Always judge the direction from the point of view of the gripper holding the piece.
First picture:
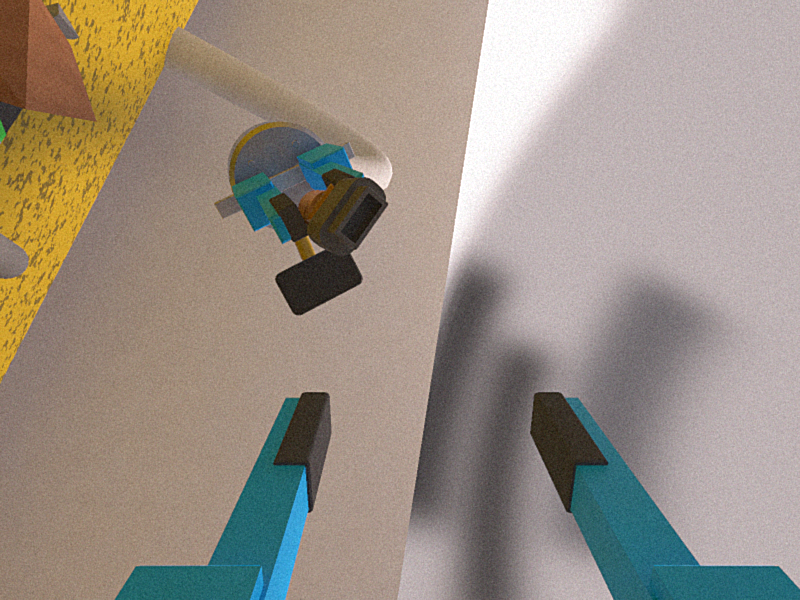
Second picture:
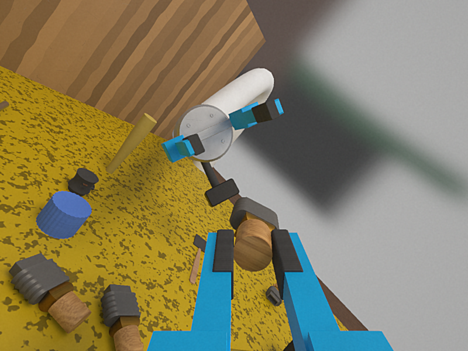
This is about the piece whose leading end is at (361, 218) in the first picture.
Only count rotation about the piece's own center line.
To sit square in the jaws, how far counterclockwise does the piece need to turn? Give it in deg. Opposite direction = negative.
26.8
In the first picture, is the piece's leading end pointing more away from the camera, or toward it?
Toward
